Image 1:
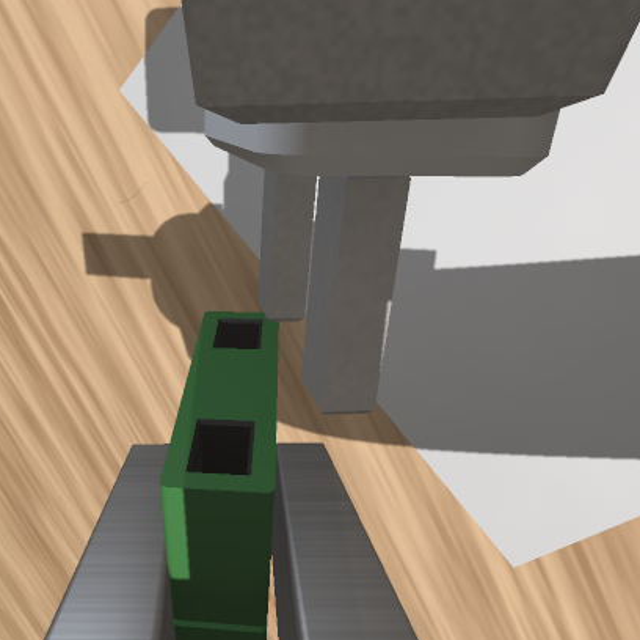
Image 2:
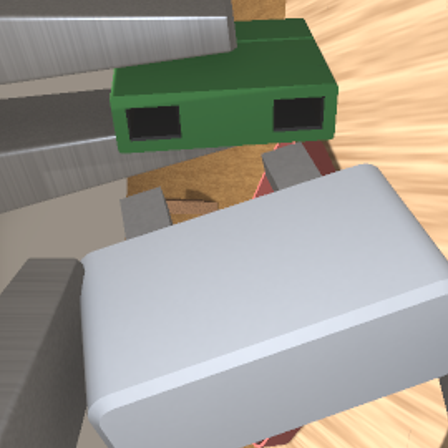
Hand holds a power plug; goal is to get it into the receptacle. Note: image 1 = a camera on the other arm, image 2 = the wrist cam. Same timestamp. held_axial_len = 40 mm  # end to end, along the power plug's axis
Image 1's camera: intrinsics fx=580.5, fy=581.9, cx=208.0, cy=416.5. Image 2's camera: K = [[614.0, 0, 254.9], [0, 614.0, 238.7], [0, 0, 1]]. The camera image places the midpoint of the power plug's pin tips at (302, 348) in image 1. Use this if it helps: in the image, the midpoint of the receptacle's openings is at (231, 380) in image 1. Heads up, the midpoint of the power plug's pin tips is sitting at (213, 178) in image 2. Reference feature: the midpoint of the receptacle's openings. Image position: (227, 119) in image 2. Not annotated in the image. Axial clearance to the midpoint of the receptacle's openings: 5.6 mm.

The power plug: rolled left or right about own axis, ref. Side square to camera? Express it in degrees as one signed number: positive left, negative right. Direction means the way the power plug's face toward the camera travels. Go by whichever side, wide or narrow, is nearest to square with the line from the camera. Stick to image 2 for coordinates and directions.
-3
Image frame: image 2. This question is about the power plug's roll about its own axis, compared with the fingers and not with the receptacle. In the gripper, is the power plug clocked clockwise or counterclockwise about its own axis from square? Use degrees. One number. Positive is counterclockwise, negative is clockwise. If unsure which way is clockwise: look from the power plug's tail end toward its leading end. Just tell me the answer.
11
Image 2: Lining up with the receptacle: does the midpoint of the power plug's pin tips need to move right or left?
right
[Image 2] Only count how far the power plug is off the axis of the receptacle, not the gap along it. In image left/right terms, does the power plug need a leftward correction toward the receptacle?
No
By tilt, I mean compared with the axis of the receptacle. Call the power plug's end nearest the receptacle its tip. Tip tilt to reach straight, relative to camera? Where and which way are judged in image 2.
2° away from the camera.
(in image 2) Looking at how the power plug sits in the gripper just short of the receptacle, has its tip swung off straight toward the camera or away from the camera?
Its tip has swung 2° toward the camera.
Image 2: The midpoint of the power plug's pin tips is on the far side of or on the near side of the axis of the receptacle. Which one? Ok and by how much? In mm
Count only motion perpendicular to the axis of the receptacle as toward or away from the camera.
6.7 mm to the far side
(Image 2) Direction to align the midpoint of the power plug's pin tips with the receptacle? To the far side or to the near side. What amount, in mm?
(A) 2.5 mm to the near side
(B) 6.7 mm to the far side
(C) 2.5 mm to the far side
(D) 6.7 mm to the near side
D
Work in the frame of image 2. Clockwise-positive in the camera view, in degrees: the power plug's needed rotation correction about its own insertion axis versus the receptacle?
11°
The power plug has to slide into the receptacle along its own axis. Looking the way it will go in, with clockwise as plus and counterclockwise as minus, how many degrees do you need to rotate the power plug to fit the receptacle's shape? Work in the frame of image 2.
+11°
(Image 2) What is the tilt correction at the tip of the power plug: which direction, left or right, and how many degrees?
Right, 8°
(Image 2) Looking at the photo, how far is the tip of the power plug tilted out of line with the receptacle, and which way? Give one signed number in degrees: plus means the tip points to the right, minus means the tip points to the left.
-8°
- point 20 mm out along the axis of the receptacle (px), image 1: (231, 180)
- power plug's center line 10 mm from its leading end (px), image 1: (312, 239)
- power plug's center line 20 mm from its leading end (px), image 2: (245, 265)
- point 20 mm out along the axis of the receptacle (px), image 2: (240, 194)
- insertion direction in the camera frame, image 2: [-0.12, -0.63, 0.77]
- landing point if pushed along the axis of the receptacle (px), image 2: (211, 159)
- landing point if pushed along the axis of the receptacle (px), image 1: (298, 398)
